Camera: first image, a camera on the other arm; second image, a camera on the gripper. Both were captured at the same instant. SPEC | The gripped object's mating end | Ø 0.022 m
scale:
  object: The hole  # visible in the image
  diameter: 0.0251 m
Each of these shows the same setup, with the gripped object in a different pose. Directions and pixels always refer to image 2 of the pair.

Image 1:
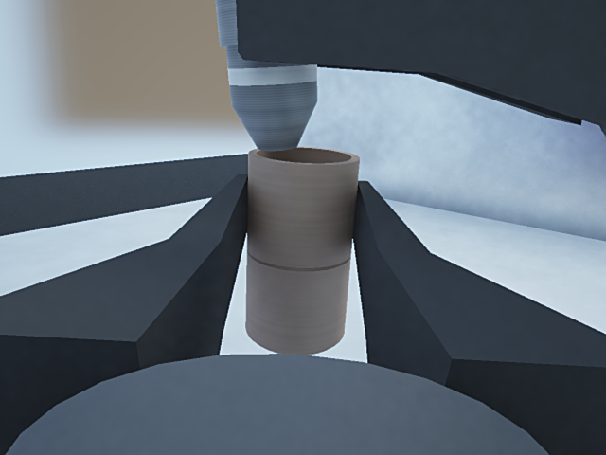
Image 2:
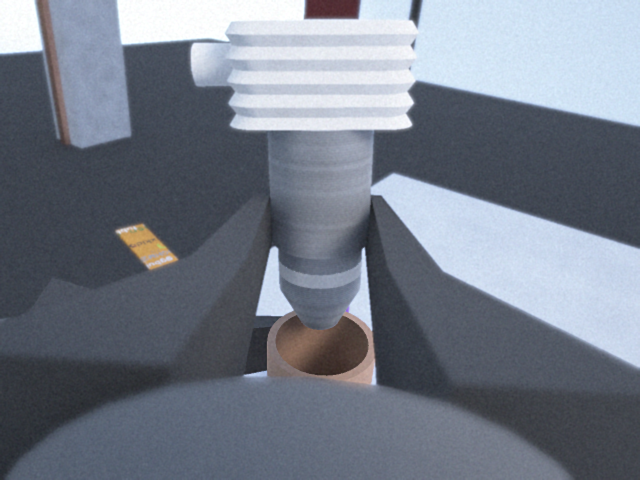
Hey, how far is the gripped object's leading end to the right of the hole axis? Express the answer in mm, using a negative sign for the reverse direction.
-1.1
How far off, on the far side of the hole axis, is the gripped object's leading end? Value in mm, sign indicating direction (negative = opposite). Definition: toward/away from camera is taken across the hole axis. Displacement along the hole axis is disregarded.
7.0
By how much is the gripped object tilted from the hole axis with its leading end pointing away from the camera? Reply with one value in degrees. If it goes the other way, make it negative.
-5
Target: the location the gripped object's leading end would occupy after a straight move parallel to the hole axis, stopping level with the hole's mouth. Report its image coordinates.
(319, 323)

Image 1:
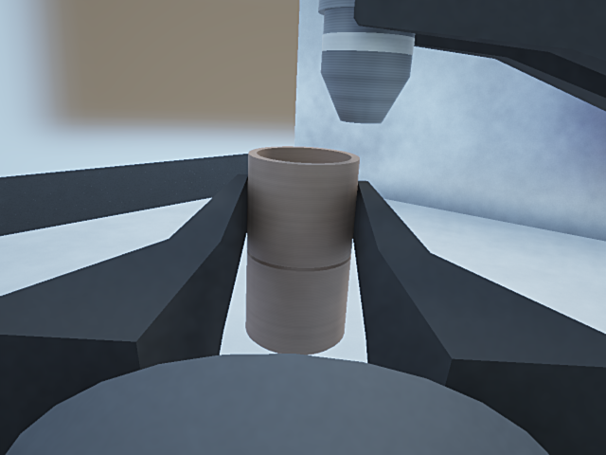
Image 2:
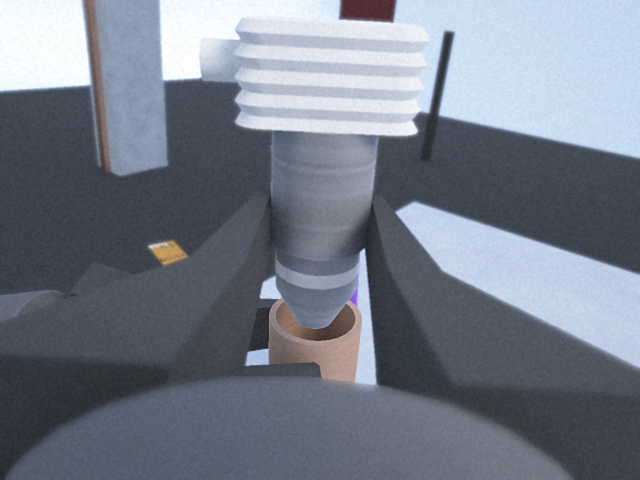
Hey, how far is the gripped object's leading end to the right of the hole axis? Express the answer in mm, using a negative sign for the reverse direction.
-0.6
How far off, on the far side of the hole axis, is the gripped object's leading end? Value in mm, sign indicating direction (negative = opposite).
-14.0
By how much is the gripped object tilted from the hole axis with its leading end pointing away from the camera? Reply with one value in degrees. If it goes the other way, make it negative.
0
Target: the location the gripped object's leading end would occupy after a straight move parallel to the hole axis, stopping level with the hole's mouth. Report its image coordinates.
(312, 343)
